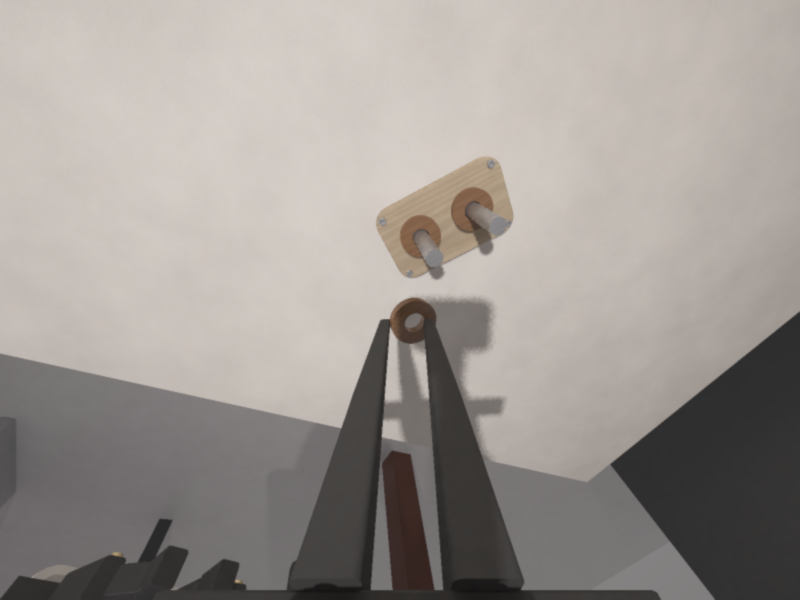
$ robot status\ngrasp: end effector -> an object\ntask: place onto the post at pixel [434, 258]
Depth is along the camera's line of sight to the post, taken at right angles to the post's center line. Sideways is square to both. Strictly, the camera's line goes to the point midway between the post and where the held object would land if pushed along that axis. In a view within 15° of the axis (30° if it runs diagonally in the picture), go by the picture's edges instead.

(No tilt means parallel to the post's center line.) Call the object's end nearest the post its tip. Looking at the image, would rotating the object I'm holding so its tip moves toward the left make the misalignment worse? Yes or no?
Yes
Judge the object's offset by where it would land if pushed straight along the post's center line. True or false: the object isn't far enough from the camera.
False
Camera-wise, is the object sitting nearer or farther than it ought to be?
farther
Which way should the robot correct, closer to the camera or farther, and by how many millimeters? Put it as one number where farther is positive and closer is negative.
-25.4 mm
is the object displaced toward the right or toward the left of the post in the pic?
toward the left
